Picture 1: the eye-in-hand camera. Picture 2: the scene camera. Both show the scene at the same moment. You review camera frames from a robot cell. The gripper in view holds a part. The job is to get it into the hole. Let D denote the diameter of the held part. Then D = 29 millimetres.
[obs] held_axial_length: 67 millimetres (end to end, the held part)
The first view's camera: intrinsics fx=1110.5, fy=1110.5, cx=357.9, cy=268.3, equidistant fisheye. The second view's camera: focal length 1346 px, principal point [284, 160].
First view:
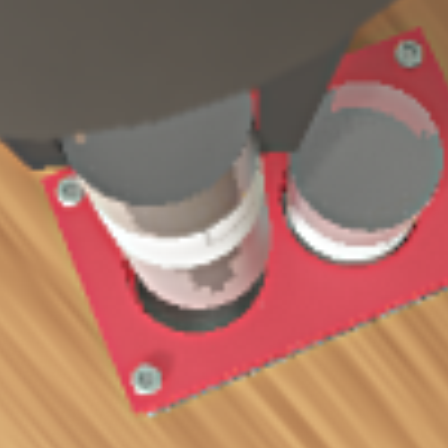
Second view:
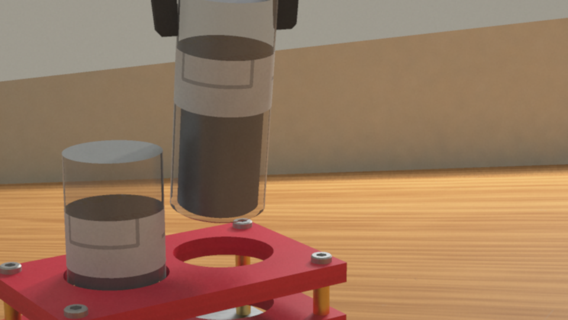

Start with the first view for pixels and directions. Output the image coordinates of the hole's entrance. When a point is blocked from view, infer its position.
[195, 261]
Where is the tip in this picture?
[200, 239]
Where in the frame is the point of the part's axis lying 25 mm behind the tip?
[186, 201]
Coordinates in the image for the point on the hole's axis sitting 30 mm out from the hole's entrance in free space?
[185, 237]
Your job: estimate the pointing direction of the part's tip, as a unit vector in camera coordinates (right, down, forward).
[-0.03, 0.25, 0.97]
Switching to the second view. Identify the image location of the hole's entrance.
[223, 251]
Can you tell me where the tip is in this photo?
[217, 206]
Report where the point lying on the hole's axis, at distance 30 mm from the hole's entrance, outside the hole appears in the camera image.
[222, 156]
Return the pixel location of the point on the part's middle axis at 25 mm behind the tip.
[221, 129]
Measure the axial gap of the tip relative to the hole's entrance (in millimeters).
15
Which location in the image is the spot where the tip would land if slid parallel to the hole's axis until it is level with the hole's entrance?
[218, 253]
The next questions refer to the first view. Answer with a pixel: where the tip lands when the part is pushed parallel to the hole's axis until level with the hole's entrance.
[204, 251]
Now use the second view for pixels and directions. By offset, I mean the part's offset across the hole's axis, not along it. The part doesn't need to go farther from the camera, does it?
Yes, it does.
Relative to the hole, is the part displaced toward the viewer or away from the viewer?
Toward the viewer
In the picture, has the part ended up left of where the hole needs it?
Yes
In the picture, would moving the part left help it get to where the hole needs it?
No
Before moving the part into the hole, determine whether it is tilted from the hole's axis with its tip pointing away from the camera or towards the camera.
Away
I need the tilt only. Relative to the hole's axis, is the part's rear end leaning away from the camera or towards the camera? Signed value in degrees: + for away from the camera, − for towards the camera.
-6
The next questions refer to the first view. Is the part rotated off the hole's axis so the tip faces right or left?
Right
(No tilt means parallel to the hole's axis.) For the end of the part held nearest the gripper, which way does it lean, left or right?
left
